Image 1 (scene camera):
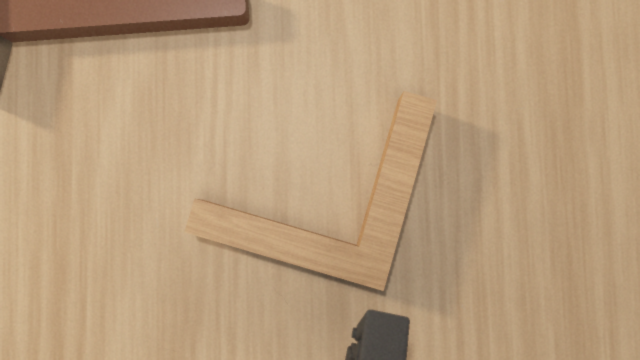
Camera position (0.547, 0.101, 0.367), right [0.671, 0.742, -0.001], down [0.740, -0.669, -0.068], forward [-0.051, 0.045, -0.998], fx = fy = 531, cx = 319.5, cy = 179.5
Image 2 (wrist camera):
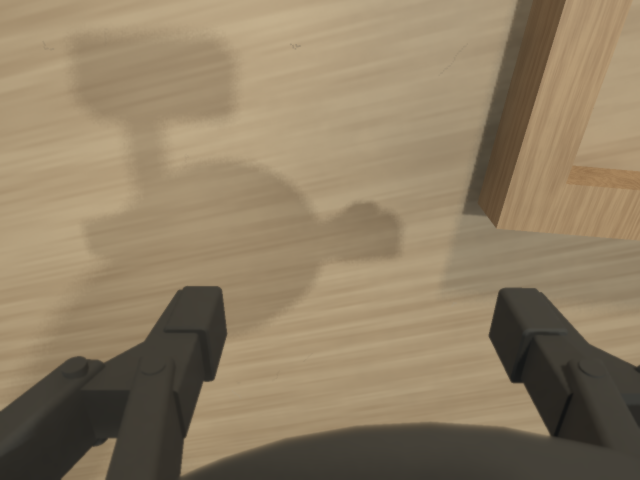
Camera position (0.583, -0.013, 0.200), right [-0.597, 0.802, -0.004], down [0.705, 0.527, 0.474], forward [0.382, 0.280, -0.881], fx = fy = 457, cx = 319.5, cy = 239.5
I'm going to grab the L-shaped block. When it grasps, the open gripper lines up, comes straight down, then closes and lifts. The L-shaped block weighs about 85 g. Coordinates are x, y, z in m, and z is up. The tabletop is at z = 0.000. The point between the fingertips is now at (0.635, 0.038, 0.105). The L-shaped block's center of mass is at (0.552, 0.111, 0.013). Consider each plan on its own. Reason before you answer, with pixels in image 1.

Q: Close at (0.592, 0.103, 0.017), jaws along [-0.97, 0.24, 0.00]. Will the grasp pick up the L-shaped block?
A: Open fingertips: (343, 218) and (393, 312)
Their height above the table: 0.017 m
Way in: clear.
The fingers overlap it by 0.010 m from their tips.
Width at the pads: 0.038 m
Once gripped, the pads press on it about 20° from head-on.
Weight: about 85 g
Center of mass: (336, 212), 0.037 m horizontally from the middle of where it's gripped
The pads can hold that.
Answer: Yes

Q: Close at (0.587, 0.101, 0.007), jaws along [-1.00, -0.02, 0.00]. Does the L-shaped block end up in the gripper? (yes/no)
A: Open fingertips: (325, 223) and (395, 299)
Their height above the table: 0.007 m
Way in: clear.
The fingers overlap it by 0.019 m from their tips.
Width at the pads: 0.049 m
Once gripped, the pads press on it about 20° from head-on.
Weight: about 85 g
Center of mass: (336, 212), 0.035 m horizontally from the middle of where it's gripped
The pads can hold that.
Answer: yes

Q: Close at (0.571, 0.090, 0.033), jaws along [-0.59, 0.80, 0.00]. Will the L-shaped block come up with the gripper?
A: Open fingertips: (322, 312) and (344, 203)
Their height above the table: 0.033 m
Way in: clear.
Between the pads: nothing. They close 0.006 m short of it.
Answer: No.

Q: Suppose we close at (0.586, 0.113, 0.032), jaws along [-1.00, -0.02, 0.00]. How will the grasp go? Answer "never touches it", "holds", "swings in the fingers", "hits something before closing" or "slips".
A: Open fingertips: (339, 209) and (415, 290)
Their height above the table: 0.032 m
Way in: clear.
Between the pads: nothing. They close 0.005 m short of it.
Answer: never touches it

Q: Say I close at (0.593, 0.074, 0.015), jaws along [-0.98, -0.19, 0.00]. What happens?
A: Open fingertips: (294, 264) and (379, 328)
Their height above the table: 0.015 m
Way in: a finger hits the L-shaped block at (279, 260).
Answer: A finger hits the L-shaped block on the way in.

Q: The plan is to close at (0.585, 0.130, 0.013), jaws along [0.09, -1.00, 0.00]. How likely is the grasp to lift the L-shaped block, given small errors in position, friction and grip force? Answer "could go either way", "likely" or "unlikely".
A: Open fingertips: (356, 269) and (426, 192)
Their height above the table: 0.013 m
Way in: a finger hits the L-shaped block at (344, 279).
Answer: unlikely
